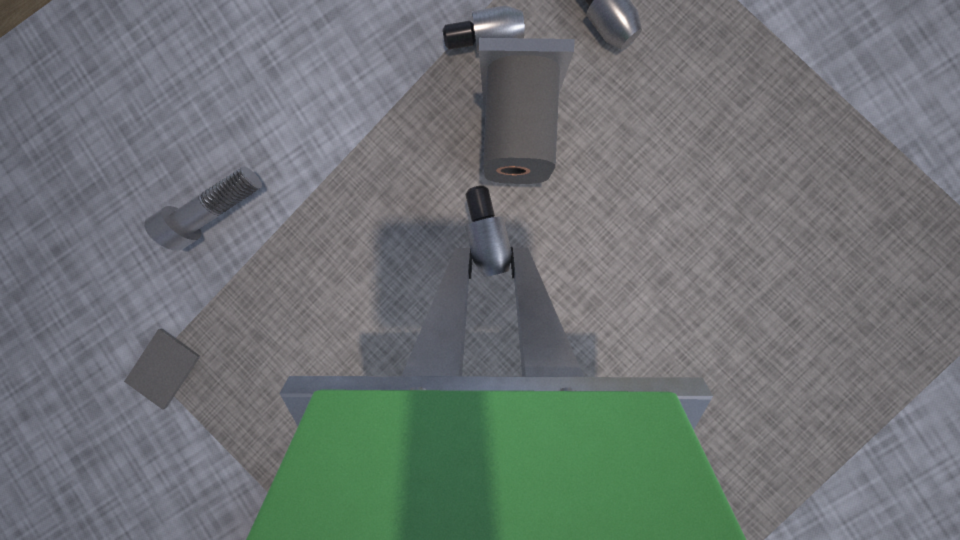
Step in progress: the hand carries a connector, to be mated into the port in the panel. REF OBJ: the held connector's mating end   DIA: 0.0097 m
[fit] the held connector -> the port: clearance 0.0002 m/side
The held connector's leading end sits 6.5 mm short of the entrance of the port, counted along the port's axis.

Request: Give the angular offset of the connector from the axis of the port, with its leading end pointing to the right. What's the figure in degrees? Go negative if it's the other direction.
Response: -16

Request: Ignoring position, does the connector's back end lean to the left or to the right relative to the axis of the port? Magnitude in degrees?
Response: right, 16°
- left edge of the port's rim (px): (500, 170)
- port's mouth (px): (513, 170)
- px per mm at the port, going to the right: 2.6
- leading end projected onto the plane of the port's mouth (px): (476, 172)

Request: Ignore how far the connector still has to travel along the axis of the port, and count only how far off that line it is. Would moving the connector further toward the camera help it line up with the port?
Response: Yes

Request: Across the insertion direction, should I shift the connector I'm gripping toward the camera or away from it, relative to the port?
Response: I should shift it toward the camera.
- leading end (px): (476, 188)
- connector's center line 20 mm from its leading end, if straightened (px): (473, 237)
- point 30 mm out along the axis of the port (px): (509, 247)
